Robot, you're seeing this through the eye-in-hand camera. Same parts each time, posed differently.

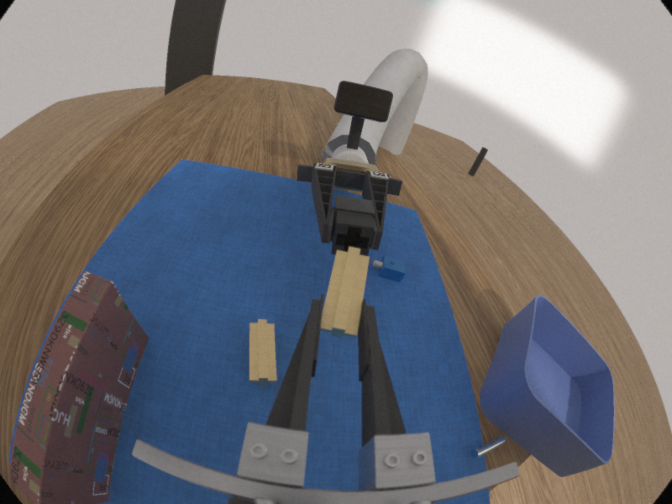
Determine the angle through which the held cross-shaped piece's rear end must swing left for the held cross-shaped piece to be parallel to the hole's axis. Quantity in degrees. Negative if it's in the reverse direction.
-10.6
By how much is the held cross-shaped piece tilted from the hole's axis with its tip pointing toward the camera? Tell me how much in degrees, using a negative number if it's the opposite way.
24.2
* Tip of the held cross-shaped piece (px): (352, 256)
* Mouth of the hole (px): (352, 241)
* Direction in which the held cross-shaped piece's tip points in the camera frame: [0.19, -0.83, 0.53]

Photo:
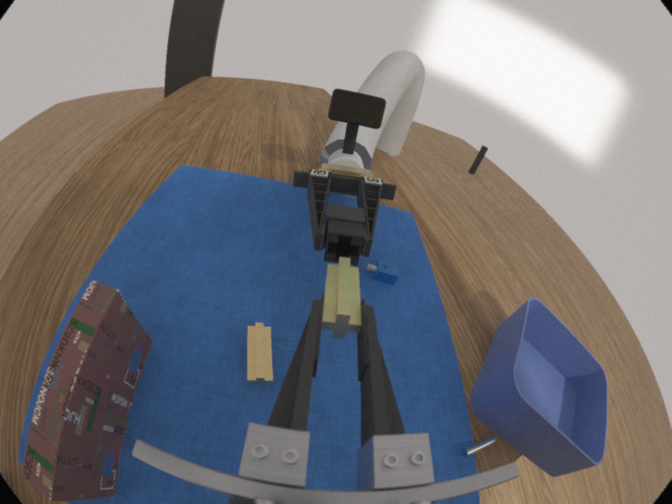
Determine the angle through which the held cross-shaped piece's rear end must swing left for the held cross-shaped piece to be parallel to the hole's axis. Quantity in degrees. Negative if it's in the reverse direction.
0.0
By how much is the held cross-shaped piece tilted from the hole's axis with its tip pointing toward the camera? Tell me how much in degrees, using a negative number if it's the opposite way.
0.0
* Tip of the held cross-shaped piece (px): (342, 269)
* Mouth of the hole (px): (343, 249)
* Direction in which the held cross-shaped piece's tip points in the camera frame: [0.03, -0.54, 0.84]

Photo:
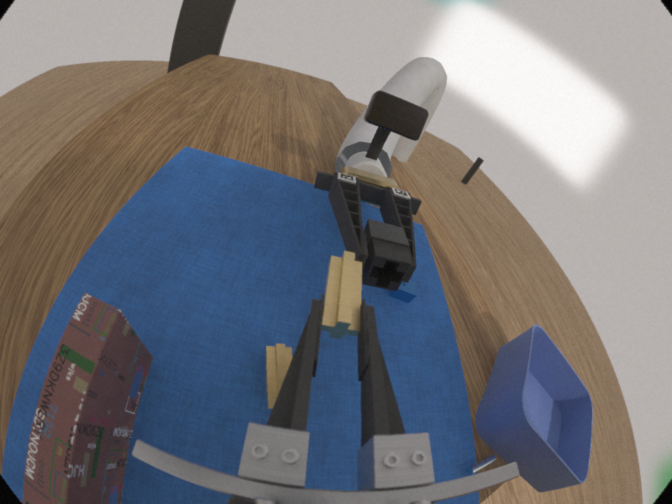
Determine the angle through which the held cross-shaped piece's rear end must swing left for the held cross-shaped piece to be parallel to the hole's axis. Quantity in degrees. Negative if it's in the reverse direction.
-4.6
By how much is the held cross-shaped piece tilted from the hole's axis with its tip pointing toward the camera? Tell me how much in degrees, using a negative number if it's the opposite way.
9.9
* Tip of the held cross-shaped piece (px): (345, 262)
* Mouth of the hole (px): (386, 274)
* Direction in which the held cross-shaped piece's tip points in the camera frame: [0.08, -0.70, 0.71]

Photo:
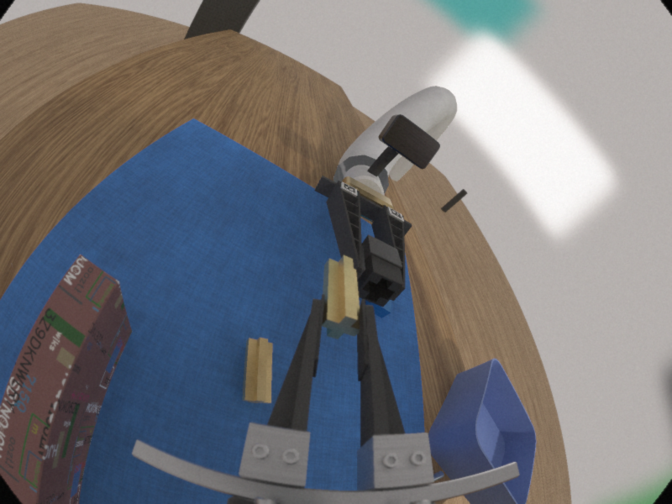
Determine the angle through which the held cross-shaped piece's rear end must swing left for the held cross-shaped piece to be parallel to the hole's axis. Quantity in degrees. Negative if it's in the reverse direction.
1.8
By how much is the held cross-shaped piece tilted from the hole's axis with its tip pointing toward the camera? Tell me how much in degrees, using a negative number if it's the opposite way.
3.4
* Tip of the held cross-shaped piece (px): (340, 267)
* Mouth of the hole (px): (378, 290)
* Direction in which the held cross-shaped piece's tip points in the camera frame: [0.00, -0.58, 0.81]

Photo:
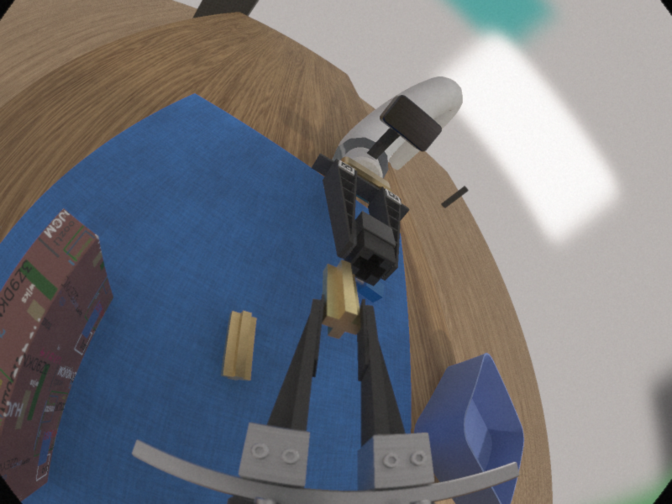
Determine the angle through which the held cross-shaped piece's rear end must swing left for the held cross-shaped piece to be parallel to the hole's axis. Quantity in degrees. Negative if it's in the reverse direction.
5.1
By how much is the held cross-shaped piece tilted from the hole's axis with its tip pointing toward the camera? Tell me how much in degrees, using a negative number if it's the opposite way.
-6.5
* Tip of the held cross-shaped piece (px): (338, 272)
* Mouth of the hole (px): (369, 267)
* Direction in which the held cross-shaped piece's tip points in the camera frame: [-0.03, -0.47, 0.88]

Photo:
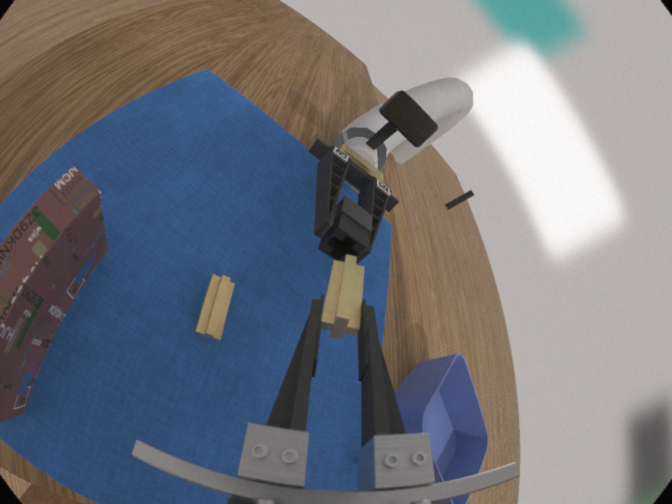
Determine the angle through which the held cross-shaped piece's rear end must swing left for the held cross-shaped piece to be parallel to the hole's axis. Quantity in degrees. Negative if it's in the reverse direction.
0.0
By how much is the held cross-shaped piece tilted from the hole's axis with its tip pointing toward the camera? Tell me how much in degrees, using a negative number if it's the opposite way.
0.0
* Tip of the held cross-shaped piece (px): (348, 267)
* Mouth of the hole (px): (342, 248)
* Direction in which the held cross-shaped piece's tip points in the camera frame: [0.13, -0.60, 0.79]

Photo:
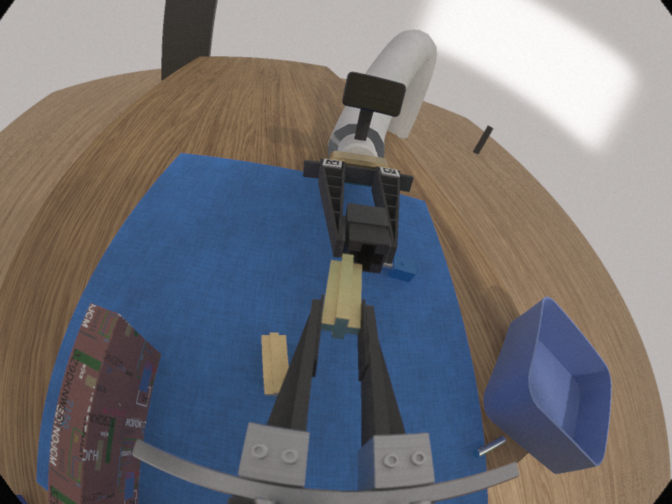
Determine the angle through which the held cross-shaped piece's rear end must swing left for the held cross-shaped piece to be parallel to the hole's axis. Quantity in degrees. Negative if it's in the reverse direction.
-2.7
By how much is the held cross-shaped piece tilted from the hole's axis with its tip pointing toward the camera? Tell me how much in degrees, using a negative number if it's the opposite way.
0.3
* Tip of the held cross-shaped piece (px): (345, 266)
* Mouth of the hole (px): (365, 257)
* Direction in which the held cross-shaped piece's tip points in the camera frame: [0.08, -0.62, 0.78]

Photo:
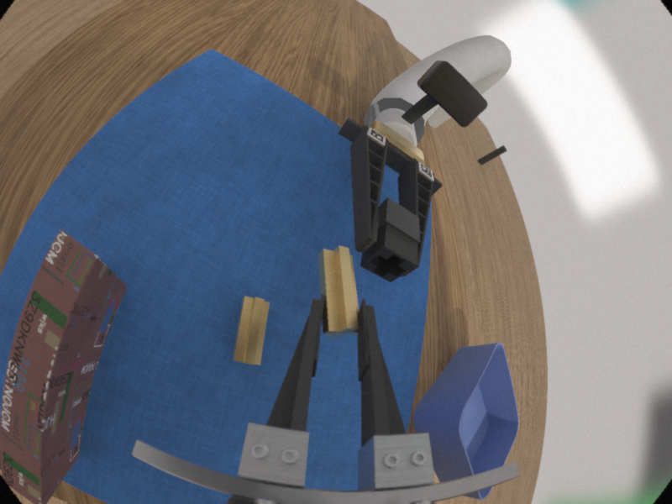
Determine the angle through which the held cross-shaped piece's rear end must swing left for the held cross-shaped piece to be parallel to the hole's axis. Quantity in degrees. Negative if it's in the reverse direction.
15.9
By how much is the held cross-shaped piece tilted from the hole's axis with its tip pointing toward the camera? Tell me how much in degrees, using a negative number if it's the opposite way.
10.0
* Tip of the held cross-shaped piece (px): (335, 254)
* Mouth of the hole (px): (388, 266)
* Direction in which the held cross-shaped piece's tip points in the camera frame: [-0.08, -0.85, 0.53]
